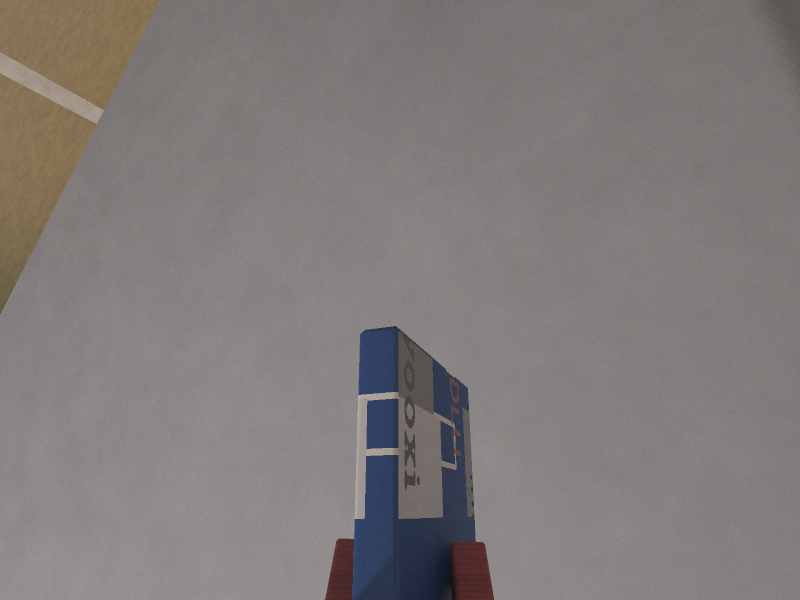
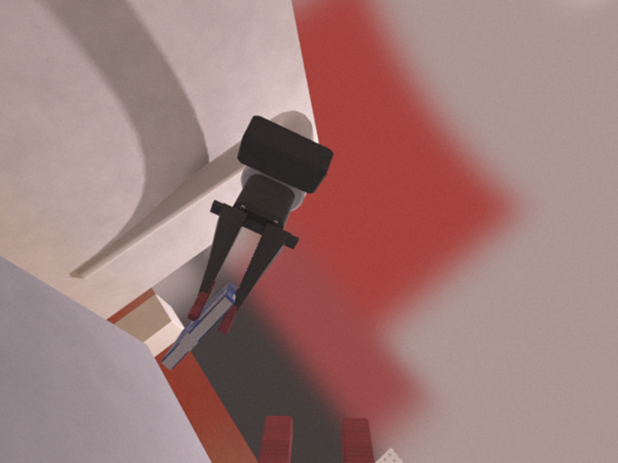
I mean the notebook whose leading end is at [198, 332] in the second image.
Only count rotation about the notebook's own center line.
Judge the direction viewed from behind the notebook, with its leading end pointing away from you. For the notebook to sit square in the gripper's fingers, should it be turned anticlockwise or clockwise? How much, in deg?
19.5° clockwise
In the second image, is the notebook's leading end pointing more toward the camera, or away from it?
toward
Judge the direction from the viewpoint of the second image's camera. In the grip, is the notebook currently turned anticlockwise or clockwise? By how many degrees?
19.5° clockwise
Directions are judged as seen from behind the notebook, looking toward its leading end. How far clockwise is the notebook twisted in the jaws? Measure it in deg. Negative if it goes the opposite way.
-19.5
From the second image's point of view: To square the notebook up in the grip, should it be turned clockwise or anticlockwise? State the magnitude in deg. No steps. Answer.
19.5° anticlockwise
